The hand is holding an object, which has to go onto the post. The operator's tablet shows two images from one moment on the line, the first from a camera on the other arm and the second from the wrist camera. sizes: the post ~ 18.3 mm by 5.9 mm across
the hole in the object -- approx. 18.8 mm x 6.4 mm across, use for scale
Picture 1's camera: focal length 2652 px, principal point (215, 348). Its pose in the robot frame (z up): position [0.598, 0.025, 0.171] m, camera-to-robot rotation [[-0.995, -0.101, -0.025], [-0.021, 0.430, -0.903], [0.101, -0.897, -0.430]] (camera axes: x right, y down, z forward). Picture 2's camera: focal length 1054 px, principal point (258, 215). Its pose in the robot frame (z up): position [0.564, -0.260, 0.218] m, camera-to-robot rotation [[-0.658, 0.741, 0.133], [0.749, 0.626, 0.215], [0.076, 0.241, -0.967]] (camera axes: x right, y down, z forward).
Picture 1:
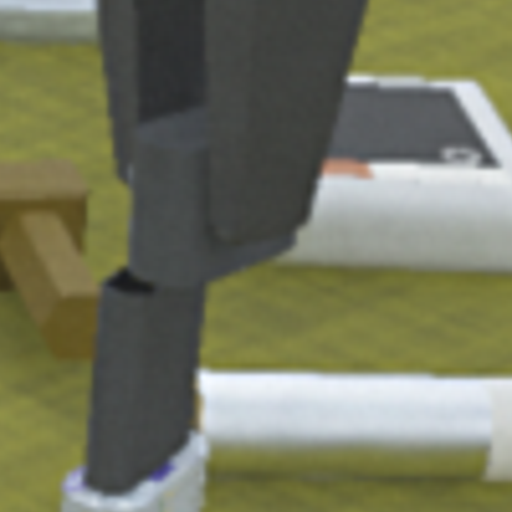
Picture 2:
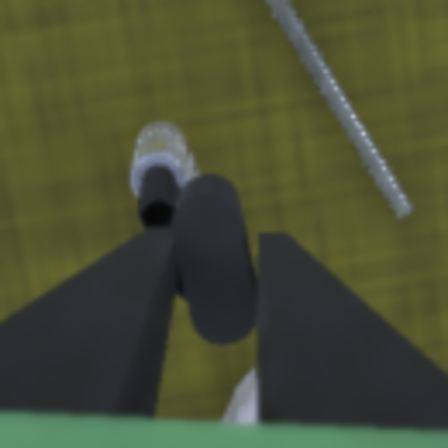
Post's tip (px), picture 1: (157, 266)
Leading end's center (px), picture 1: (212, 257)
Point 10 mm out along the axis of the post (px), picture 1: (165, 179)
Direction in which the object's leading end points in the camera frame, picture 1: [-0.06, 0.92, 0.38]
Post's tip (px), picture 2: (173, 247)
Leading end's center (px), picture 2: (217, 243)
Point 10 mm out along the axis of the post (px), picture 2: (173, 266)
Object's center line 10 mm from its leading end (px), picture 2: (215, 261)
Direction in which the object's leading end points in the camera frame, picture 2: [-0.01, -0.24, 0.97]
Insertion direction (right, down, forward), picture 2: [-0.08, -0.24, 0.97]
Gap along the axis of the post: 3.6 mm
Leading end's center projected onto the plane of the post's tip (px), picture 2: (216, 237)
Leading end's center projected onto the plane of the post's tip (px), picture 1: (209, 288)
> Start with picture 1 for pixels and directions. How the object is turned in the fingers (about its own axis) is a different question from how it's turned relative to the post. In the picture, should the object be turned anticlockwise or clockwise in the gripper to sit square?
clockwise
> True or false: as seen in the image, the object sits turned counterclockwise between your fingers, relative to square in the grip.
True
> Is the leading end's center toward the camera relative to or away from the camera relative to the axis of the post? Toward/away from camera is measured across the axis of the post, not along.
Toward
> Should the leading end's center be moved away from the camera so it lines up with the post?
Yes
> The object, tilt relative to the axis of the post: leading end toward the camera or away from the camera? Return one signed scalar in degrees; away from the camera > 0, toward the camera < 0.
-3
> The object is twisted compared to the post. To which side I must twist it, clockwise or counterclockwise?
Counterclockwise
